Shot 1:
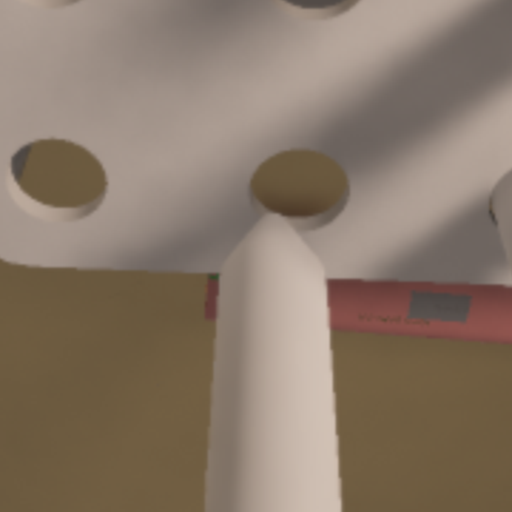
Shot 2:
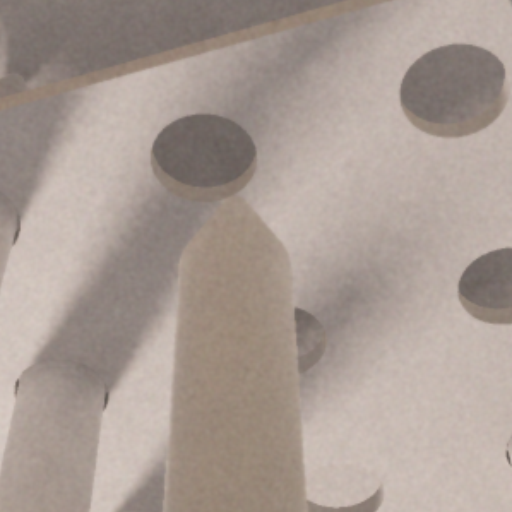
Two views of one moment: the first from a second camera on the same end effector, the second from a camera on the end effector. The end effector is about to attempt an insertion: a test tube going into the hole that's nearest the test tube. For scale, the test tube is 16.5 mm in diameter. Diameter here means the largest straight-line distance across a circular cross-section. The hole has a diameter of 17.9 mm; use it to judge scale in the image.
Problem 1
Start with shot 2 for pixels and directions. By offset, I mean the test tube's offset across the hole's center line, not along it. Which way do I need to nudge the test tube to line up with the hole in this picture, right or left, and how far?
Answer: Left, 5.3 mm
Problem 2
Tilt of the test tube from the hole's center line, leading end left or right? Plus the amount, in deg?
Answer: 0°
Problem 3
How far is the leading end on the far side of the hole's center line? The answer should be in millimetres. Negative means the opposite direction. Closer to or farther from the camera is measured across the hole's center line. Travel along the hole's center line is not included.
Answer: +0.4
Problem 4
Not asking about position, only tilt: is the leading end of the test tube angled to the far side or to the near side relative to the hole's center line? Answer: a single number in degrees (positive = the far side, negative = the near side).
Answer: 0
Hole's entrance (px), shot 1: (299, 191)
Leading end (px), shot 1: (272, 222)
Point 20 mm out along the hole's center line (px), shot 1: (301, 263)
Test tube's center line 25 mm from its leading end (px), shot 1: (272, 326)
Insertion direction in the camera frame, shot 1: [0.00, -0.47, 0.88]
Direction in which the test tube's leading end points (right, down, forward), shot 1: [0.00, -0.47, 0.88]
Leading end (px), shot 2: (235, 206)
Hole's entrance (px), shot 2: (203, 158)
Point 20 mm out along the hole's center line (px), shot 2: (200, 234)
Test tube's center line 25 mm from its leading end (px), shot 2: (235, 316)
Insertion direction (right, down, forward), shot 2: [0.00, -0.47, 0.88]
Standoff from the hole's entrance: 12.2 mm
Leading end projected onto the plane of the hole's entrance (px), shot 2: (235, 161)
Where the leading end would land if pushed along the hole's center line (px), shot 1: (272, 180)
